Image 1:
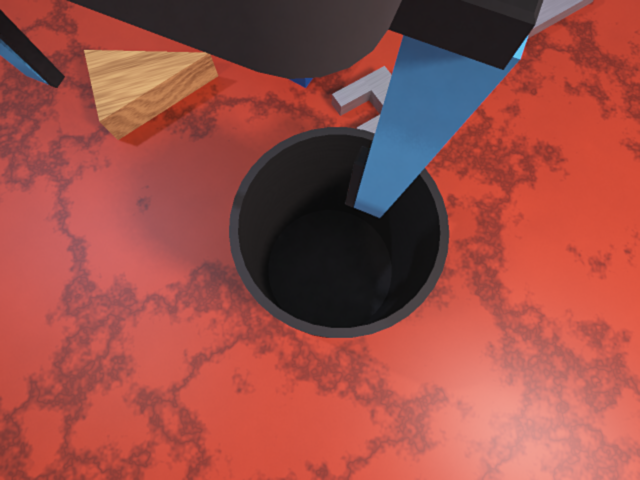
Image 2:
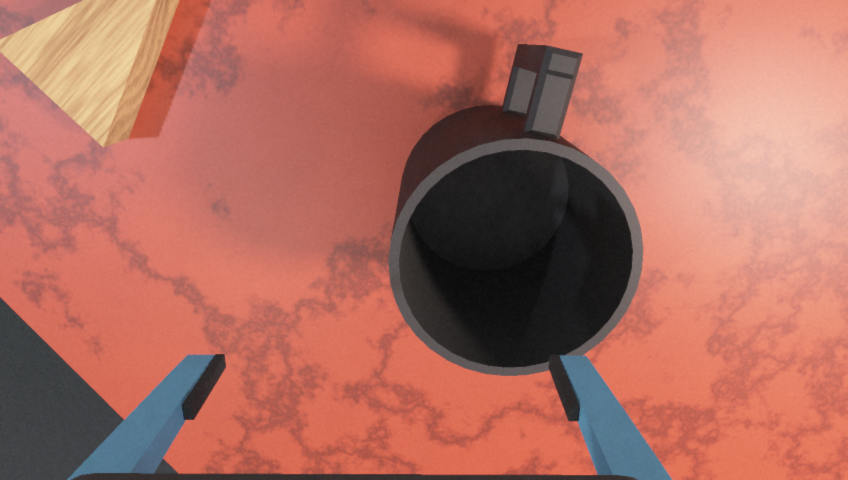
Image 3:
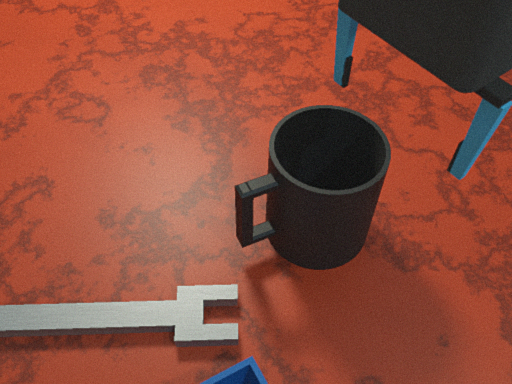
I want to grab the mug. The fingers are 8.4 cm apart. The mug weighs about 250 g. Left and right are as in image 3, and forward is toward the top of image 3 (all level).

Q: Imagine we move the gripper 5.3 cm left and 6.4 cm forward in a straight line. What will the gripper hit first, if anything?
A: Nothing
